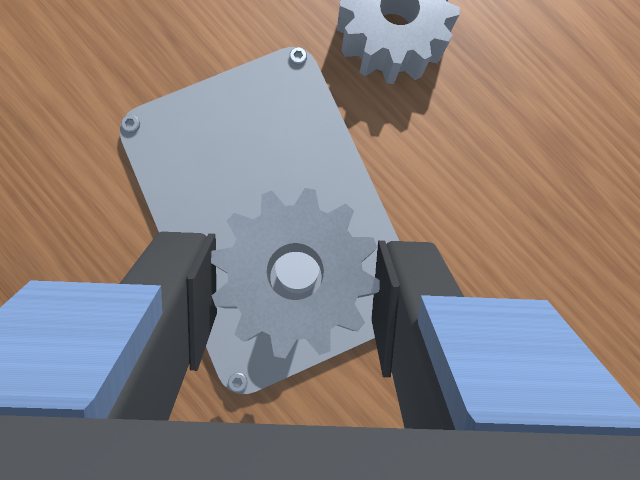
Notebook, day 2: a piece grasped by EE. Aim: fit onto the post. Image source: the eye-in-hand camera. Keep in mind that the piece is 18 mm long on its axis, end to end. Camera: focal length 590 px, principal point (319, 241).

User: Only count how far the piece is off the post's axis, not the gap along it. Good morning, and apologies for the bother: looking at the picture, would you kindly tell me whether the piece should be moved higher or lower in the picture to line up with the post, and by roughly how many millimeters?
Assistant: Higher, by 4.8 mm
